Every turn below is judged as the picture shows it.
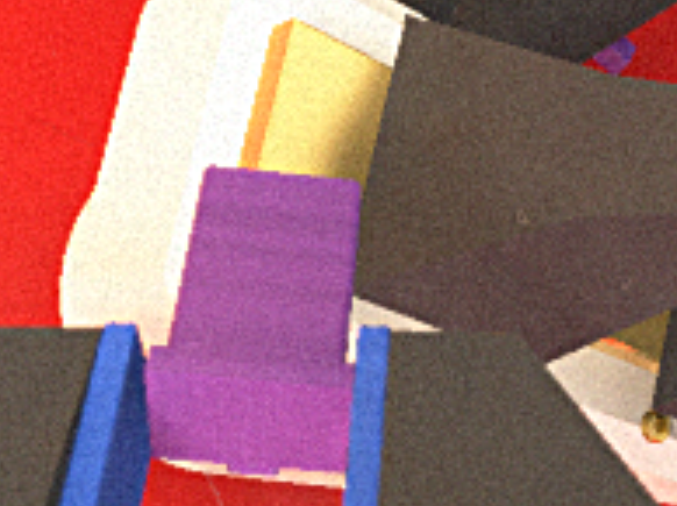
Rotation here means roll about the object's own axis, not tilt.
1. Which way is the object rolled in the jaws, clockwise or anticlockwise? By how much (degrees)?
7° clockwise
